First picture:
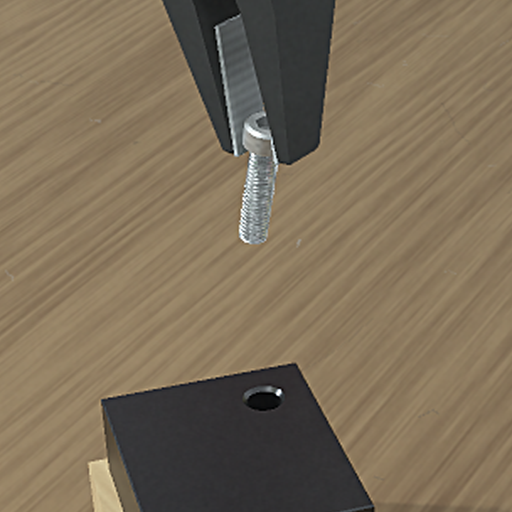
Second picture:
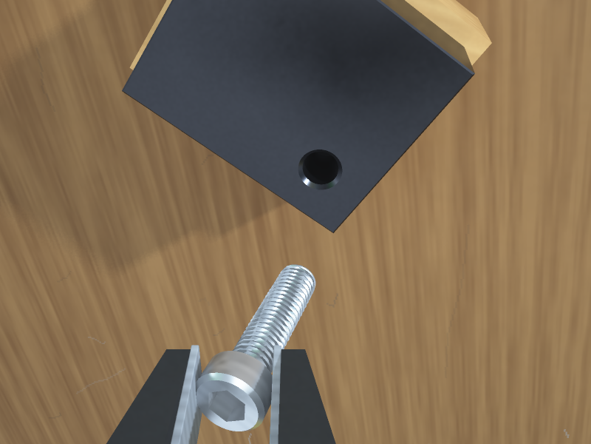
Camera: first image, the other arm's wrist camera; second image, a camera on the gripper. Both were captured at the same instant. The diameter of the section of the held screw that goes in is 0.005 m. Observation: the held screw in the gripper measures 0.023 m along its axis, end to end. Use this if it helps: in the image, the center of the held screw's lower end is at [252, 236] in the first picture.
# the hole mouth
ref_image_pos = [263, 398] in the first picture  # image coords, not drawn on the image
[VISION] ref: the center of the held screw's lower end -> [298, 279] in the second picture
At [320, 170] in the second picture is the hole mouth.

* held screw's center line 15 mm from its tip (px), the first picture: [262, 163]
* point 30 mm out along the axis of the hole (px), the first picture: [257, 257]
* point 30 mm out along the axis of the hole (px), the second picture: [299, 264]
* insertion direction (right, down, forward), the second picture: [0.13, -0.50, 0.86]
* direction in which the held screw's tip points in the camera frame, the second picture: [0.32, -0.48, 0.82]
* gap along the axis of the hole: 34.4 mm
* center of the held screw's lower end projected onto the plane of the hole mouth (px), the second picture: [322, 166]
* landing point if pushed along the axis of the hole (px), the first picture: [260, 399]
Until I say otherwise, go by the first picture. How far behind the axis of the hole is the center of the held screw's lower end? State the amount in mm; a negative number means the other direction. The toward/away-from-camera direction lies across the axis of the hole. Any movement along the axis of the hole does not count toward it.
-0.2
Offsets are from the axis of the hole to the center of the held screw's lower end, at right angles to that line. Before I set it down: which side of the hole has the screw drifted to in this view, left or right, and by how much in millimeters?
Left, 0.7 millimeters
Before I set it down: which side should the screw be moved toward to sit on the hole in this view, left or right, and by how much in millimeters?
Right, 0.7 millimeters
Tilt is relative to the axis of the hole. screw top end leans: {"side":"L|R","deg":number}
{"side":"R","deg":8}
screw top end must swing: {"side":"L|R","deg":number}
{"side":"L","deg":8}
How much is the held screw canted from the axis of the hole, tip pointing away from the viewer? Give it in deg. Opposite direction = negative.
+7
